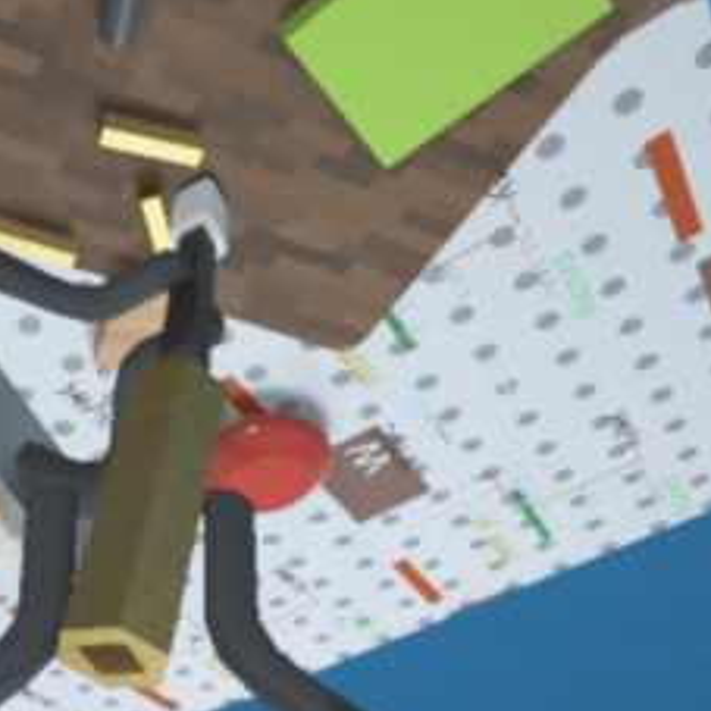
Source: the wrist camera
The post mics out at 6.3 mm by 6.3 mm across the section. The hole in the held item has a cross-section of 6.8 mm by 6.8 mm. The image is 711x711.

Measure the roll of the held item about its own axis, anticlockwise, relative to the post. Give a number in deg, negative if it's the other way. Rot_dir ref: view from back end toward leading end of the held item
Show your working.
Across its leading end, its midline runs from x=136, y=399 to x=226, y=385
Matched to the post, that would run from x=140, y=405 to x=222, y=379
So it's rolled about 10° clockwise
Answer: -10
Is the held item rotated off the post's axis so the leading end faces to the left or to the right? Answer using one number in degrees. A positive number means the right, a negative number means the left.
6
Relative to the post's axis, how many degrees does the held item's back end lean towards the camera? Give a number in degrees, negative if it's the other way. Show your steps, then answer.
Leading end at x=180, y=392
30 mm back along its center line: x=138, y=556
If it were straight, that would be at x=169, y=492
The difference has a component of 76.7 px further from the camera
At about 6.84 px/mm, that's 76.7 / 6.84 = 11.2 mm
Its back end leans asin(11.2 / 30) = 22° that way, so its leading end points nearer to the camera
Answer: -22
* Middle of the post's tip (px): x=183, y=367
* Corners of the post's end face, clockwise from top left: x=155, y=359, x=191, y=341, x=211, y=375, x=175, y=392
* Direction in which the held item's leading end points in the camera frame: [0.20, -0.76, 0.61]
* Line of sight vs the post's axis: 22 degrees
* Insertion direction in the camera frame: [0.07, -0.49, 0.87]
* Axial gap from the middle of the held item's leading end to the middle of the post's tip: 9.7 mm
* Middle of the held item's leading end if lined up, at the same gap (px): x=180, y=392
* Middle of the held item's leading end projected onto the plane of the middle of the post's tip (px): x=183, y=367
